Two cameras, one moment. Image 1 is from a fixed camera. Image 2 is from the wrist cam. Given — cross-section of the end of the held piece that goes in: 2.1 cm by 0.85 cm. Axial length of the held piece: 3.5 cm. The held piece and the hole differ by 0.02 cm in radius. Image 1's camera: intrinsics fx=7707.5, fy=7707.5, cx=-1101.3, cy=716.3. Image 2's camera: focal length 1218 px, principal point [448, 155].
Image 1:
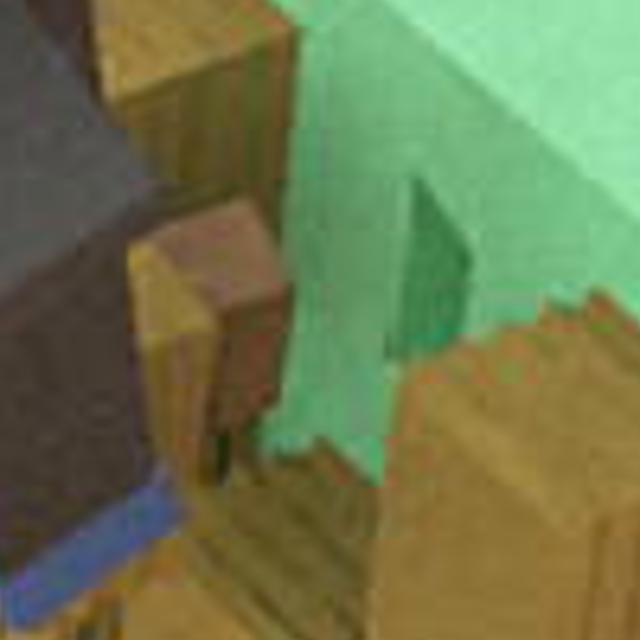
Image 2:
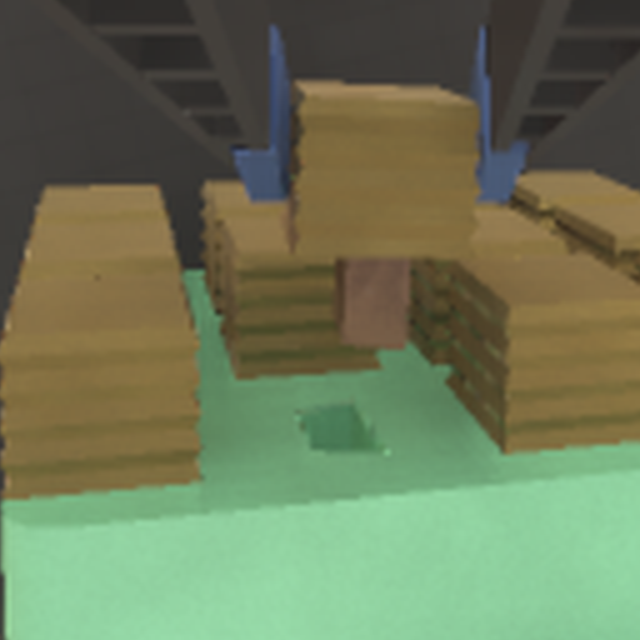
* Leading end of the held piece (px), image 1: [263, 315]
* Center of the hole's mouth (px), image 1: [428, 296]
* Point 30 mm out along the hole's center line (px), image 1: [141, 406]
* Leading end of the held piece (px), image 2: [366, 331]
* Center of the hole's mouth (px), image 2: [337, 426]
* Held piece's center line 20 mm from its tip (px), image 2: [373, 196]
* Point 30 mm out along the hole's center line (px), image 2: [337, 227]
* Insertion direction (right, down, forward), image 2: [-0.02, 0.99, 0.15]
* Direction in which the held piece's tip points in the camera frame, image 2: [-0.06, 0.99, 0.11]
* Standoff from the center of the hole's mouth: 14.5 mm
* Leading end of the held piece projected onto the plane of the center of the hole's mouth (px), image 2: [365, 426]
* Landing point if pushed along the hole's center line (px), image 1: [401, 262]

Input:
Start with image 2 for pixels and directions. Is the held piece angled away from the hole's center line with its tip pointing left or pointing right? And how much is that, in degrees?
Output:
Left, 2 degrees

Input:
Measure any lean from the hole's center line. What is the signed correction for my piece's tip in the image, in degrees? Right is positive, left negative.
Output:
2°

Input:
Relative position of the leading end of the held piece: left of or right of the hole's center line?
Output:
Right

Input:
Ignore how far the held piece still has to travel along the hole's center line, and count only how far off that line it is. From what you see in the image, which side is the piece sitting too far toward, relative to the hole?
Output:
The right
